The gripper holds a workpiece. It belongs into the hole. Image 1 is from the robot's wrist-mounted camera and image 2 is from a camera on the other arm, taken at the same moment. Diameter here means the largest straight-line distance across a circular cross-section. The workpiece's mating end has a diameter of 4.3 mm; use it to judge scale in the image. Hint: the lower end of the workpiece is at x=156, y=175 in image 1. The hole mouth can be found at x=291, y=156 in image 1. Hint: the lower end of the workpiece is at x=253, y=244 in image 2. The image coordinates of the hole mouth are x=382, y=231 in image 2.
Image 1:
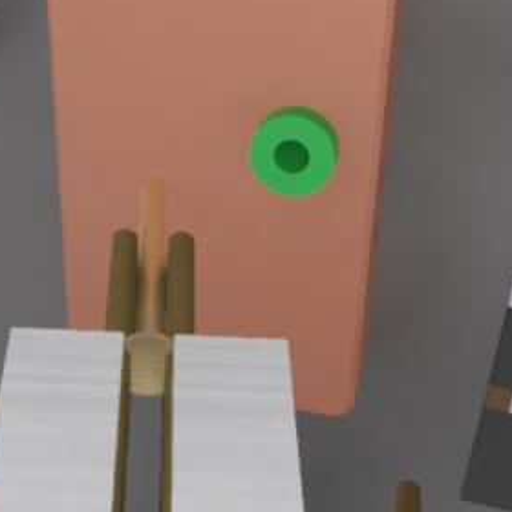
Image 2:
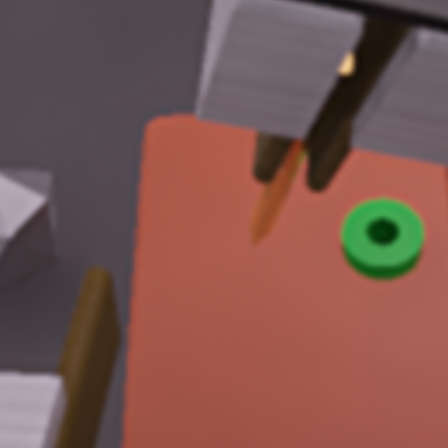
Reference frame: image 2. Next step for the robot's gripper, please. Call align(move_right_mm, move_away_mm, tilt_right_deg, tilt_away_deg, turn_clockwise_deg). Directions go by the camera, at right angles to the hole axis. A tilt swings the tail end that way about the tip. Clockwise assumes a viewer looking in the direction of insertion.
align(22.4, 4.0, -16, 3, 0)
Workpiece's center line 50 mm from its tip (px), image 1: x=148, y=355
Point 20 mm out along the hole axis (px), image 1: x=266, y=207
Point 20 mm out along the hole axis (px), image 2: x=385, y=160
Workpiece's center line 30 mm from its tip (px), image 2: x=295, y=141
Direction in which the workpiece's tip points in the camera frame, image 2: [-0.27, 0.46, 0.84]
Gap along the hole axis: 4.2 mm
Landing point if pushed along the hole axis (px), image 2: x=255, y=257
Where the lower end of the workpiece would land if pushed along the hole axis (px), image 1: x=163, y=166
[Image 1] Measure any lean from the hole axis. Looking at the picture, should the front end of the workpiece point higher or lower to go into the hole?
lower
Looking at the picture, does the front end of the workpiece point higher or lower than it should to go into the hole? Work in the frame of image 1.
higher
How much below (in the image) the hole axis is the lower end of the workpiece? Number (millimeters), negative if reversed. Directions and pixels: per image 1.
+4.8
